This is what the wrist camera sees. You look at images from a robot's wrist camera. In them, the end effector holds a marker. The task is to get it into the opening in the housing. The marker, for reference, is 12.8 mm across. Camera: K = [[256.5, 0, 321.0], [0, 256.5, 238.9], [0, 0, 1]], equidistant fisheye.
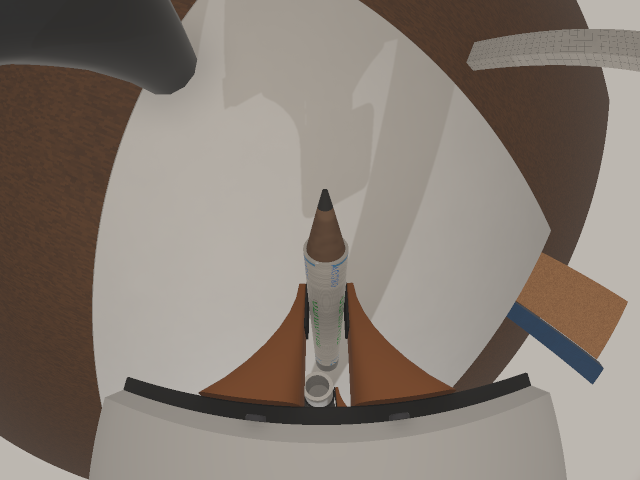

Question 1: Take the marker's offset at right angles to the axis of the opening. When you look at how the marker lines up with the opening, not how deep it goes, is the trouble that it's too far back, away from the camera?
Yes
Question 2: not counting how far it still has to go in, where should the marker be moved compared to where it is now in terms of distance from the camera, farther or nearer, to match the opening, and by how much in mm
nearer, 4 mm
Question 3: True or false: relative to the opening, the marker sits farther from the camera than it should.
True
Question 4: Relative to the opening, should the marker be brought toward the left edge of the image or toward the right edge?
It should be brought toward the left edge.
